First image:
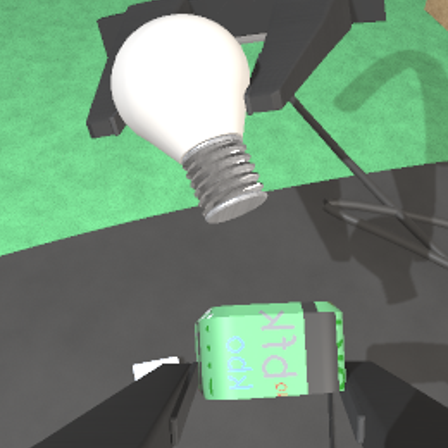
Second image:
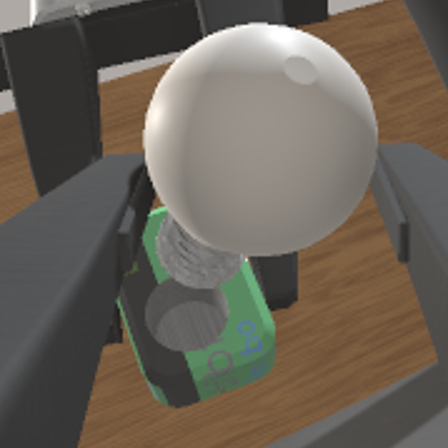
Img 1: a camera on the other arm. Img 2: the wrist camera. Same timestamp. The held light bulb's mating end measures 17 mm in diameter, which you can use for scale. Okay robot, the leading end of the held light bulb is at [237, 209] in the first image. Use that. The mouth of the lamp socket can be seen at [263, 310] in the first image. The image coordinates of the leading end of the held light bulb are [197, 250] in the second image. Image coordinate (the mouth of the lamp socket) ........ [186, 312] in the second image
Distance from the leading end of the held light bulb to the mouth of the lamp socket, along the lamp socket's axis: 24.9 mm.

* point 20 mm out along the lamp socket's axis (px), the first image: [259, 229]
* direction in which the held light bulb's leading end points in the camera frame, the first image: [0.39, 0.92, 0.03]
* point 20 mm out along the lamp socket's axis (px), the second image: [176, 276]
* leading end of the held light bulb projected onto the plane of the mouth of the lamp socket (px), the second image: [207, 298]
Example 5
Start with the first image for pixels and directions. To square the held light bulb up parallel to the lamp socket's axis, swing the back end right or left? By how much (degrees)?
19.7° right
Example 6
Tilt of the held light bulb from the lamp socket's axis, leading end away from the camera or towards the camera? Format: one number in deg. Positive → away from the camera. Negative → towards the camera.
-0.7
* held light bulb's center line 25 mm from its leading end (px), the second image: [236, 183]
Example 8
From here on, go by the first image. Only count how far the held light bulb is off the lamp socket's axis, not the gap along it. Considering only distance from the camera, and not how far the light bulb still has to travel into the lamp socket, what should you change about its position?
Move it farther from the camera
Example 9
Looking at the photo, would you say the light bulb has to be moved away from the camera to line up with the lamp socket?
Yes
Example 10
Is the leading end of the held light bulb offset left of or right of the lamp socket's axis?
left
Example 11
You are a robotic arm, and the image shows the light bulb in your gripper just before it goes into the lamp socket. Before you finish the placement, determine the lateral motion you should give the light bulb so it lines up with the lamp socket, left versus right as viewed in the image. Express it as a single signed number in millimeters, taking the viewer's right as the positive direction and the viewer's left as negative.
+5.0 mm
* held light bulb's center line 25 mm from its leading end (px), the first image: [199, 123]
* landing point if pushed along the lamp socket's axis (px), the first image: [243, 310]
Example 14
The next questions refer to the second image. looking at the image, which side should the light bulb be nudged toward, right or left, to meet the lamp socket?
left
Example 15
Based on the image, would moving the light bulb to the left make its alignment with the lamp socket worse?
No
